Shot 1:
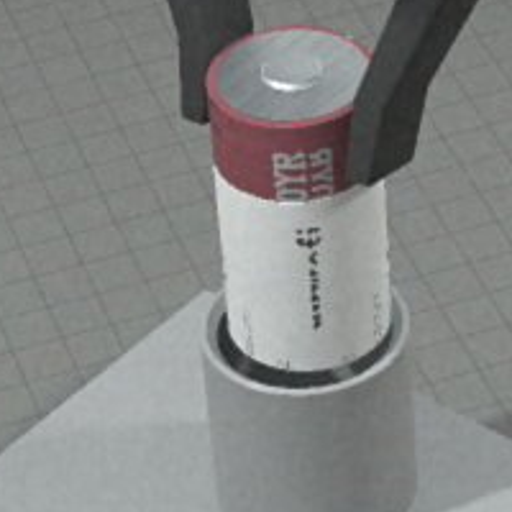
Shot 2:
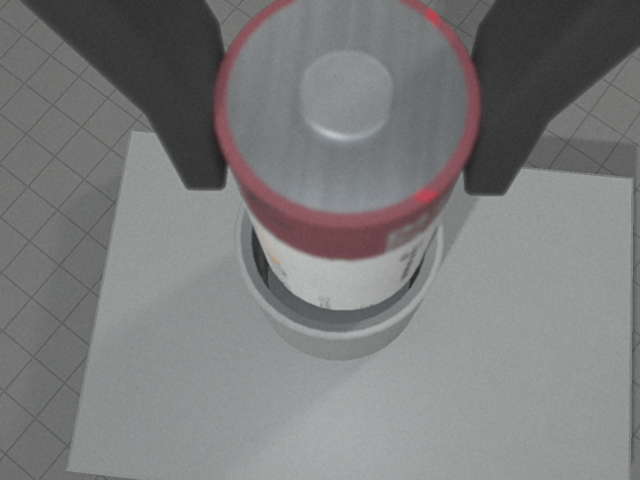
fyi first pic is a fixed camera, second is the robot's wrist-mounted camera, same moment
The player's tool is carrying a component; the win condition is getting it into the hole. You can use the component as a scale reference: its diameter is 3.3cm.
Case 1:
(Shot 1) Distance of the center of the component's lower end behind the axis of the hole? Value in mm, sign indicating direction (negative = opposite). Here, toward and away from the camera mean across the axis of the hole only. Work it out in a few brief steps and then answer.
Shot 1: tip at (309,318), hole at (304,323)
Shot 2: tip at (343,229), hole at (338,233)
Let g be the gap along the axis, d the offset away from shot 1's camera, and s the offset to the right in shot 1
s ≈ 1.2 mm
In shot 1 it looks 0.9 mm out along the axis: 0.76 g + 0.64 d = 0.9
In shot 2 it looks 1.0 mm across the axis (right is positive): -0.59 d + 0.81 s = 1.0
Solving: g = 1.2 mm, d = 0.0 mm
Final answer: 0.0
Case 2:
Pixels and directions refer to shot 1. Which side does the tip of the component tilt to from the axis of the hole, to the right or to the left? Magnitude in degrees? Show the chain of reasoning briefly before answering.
Tip at (309,318)
50 mm back along its center line: (295,120)
If it were straight, that would be at (294,120)
The difference has a component of 0.3 px to the right
At about 5.19 px/mm, that's 0.3 / 5.19 = 0.1 mm
Its back end leans asin(0.1 / 50) = 0° that way
Final answer: 0°
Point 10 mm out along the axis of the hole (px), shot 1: (301,285)
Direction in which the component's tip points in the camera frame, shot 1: [0.07, 0.79, 0.61]
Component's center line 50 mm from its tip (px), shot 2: (345,132)
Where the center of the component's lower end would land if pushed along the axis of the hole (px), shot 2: (343,231)
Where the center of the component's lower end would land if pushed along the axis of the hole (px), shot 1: (309,323)
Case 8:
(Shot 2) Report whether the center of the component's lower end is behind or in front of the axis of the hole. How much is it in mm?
Behind, 0.6 mm
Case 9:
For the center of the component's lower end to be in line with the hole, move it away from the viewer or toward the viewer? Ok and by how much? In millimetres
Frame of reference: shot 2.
Toward, 0.6 mm
